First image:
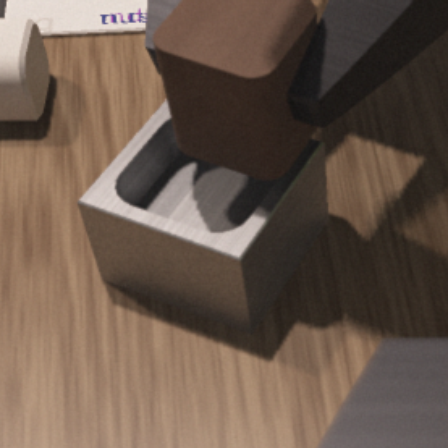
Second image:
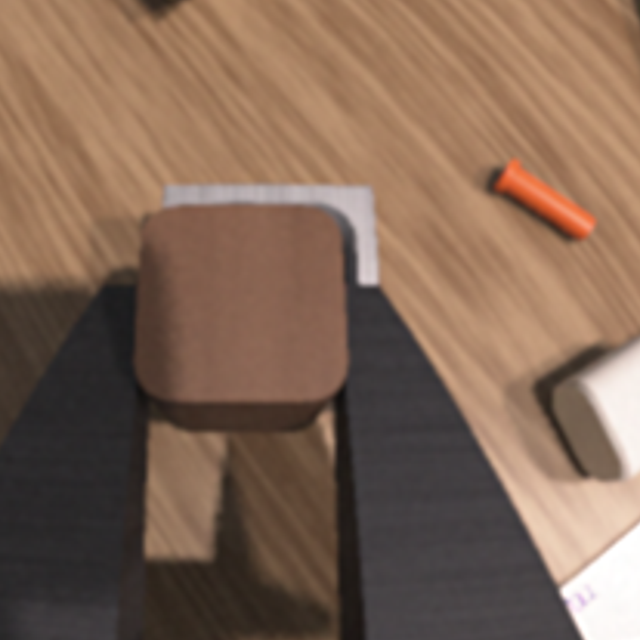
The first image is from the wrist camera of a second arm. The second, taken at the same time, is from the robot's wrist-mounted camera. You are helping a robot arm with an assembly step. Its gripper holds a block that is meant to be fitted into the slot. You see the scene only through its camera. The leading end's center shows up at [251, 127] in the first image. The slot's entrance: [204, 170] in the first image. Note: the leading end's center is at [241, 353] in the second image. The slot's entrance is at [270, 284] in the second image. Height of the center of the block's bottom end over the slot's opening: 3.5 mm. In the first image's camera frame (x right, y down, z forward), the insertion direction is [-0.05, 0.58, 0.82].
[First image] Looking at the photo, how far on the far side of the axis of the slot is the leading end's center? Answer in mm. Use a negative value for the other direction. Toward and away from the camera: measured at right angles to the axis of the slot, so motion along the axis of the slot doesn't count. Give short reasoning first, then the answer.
The first image: leading end at [251, 127], slot at [204, 170]
The second image: leading end at [241, 353], slot at [270, 284]
Let g be the gap along the axis, d the offset away from the first image's camera, and s the offset to the right in the first image
s ≈ 11.5 mm
In the first image it looks 7.6 mm out along the axis: 0.73 g + 0.68 d - 0.02 s = 7.6
In the second image it looks -11.7 mm out along the axis: 0.31 g - 0.7 d - 0.64 s = -11.7
Solving: g = 3.5 mm, d = 7.8 mm
Answer: 7.8
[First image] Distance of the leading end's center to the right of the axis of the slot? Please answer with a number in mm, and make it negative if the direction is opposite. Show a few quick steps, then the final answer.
Leading end at [251, 127], slot at [204, 170]
Gap along the axis ≈ 3.5 mm
Pushed straight in, it lands at [253, 140]
Its miss has a component of 53.6 px right
Scale that way ≈ 4.66 px/mm
Offset = 53.6 / 4.66 = 11.5 mm
Answer: 11.5
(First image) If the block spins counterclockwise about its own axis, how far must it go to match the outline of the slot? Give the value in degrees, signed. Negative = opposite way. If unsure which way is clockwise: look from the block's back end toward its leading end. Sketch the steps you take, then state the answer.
Across its leading end, its midline runs from [199, 110] to [305, 145]
Matched to the slot, that would run from [199, 110] to [305, 145]
So it's rolled about 0°
Answer: 0
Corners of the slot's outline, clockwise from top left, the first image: [177, 105], [301, 146], [232, 241], [101, 195]
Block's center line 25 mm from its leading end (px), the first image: [237, 34]
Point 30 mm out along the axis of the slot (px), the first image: [183, 56]
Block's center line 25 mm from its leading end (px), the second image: [241, 305]
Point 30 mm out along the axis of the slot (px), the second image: [279, 214]
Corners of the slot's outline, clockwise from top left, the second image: [182, 201], [354, 202], [363, 372], [178, 372]
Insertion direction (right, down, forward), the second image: [0.00, 0.26, 0.96]
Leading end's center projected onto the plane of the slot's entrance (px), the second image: [241, 357]
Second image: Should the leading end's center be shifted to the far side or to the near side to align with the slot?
Far side
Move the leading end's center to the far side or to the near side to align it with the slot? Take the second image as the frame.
Far side
